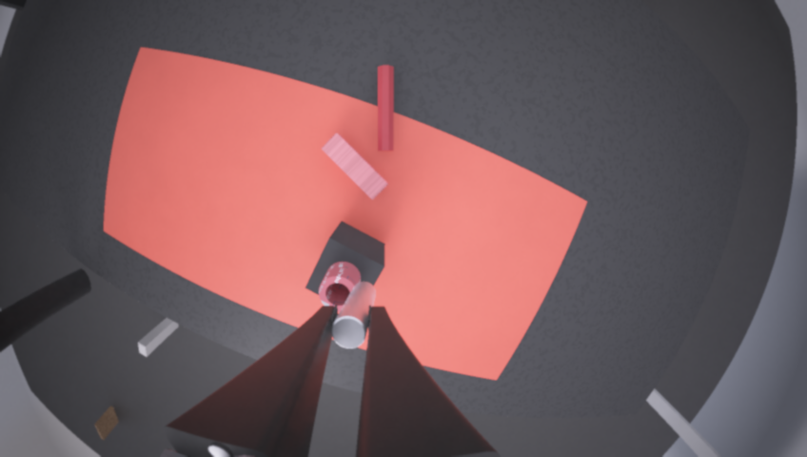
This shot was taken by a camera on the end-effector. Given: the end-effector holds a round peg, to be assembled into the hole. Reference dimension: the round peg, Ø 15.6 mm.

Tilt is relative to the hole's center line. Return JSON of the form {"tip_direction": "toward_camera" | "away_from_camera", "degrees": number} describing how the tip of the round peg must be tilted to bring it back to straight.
{"tip_direction": "toward_camera", "degrees": 9.4}
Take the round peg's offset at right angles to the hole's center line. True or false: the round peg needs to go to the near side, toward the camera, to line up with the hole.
False
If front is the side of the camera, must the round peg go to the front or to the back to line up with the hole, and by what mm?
To the back, 7 mm.
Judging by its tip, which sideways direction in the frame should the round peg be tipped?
Left
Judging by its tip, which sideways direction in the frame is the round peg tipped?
Right
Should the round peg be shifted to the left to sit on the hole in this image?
Yes
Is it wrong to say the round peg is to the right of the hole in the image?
No
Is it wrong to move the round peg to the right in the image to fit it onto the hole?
Yes
